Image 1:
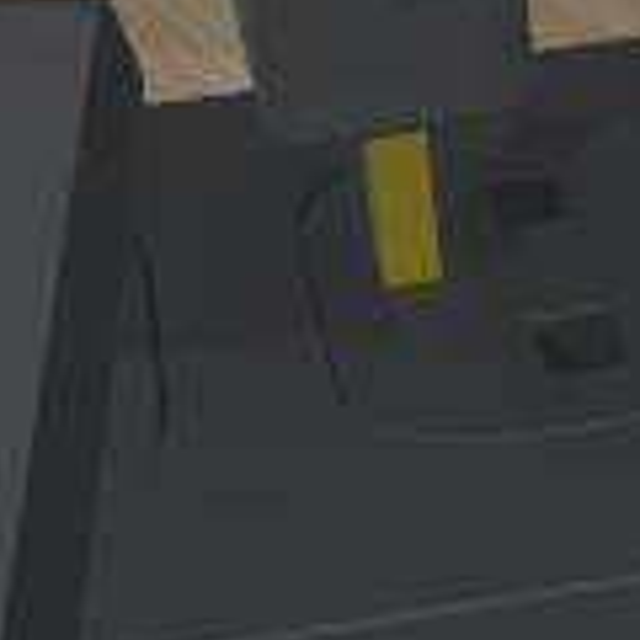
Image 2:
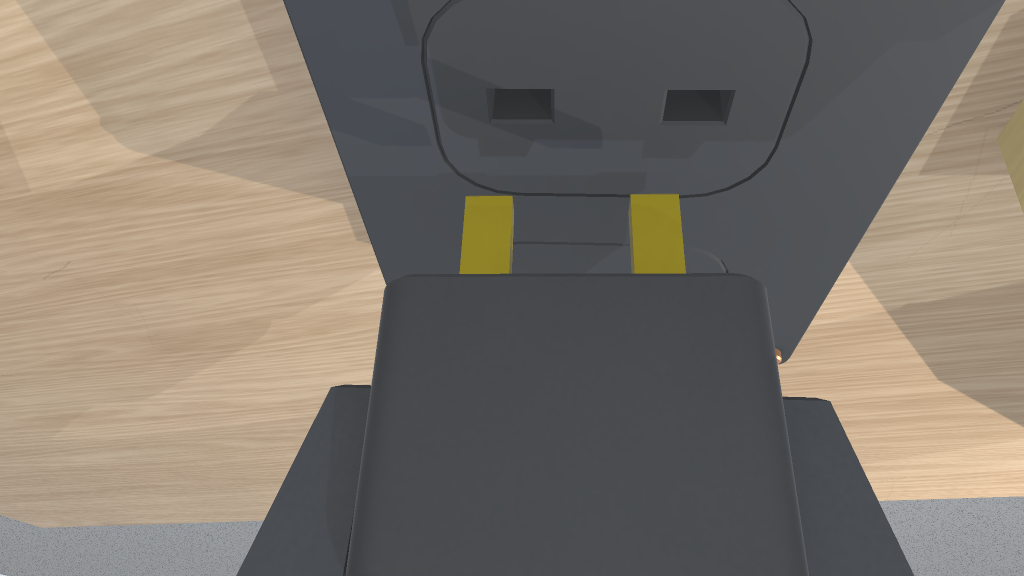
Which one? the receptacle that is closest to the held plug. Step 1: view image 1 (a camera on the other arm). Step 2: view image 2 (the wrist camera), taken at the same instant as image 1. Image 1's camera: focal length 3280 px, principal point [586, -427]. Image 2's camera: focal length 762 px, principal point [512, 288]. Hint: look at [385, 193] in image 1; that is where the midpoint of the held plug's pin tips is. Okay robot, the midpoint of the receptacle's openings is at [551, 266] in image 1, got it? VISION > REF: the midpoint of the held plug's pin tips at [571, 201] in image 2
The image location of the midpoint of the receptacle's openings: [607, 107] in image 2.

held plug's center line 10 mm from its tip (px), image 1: [372, 77]
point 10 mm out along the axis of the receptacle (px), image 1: [543, 149]
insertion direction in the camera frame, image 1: [0.06, 0.95, 0.31]
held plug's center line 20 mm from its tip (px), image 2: [571, 333]
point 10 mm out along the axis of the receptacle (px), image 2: [608, 169]
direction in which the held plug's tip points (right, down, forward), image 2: [0.03, -0.87, 0.49]
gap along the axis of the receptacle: 5.8 mm
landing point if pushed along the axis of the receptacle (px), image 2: [571, 167]
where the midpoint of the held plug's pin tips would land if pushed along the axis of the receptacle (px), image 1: [391, 261]
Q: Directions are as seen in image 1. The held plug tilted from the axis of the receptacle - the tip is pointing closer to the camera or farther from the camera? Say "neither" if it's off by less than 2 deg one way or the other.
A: neither
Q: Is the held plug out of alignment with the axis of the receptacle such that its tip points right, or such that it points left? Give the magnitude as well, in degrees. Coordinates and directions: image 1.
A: 1 deg right
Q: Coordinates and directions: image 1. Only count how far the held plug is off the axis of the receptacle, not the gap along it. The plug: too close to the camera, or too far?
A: Too far
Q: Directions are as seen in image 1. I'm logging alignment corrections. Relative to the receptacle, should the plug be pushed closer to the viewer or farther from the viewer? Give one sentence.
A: It should be pushed closer to the viewer.
